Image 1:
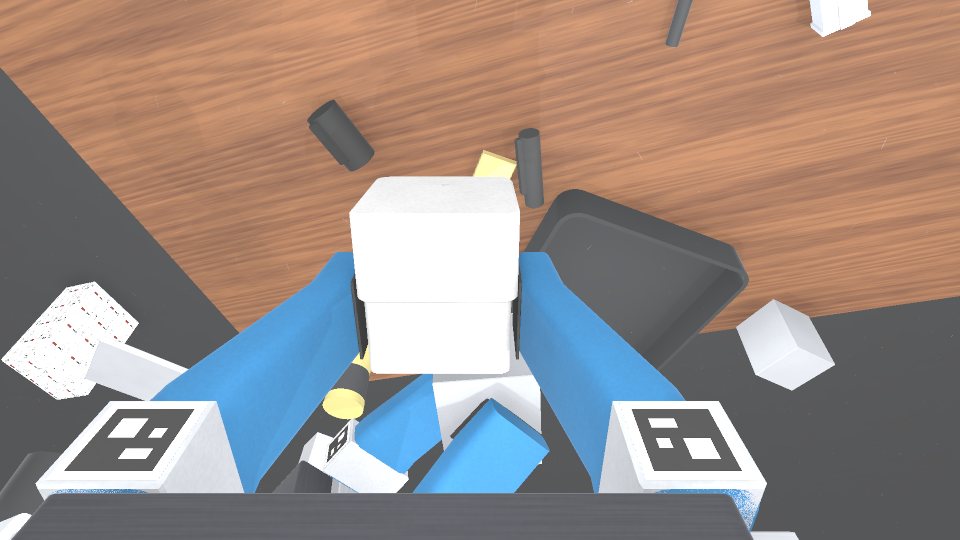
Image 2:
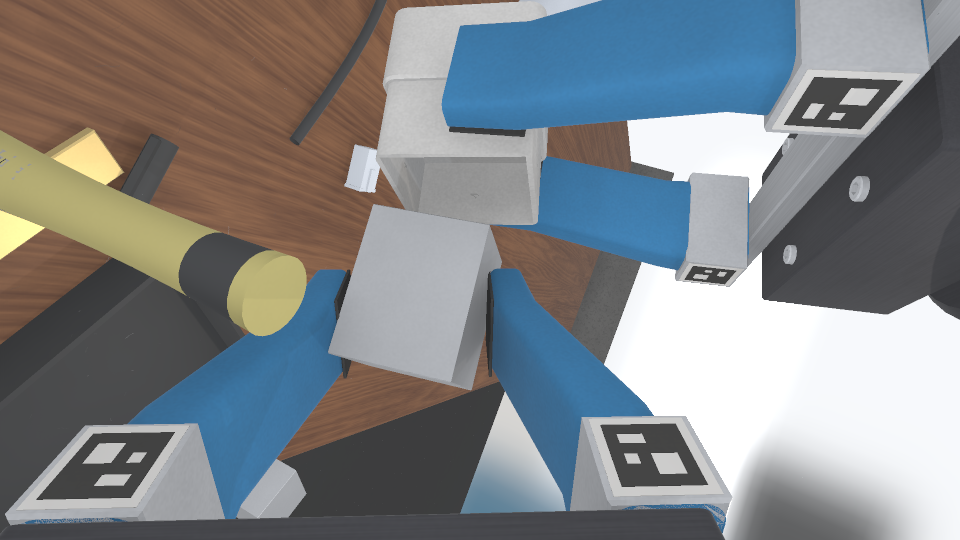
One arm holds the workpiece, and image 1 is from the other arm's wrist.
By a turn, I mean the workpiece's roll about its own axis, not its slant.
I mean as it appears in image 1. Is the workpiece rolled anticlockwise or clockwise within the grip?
clockwise
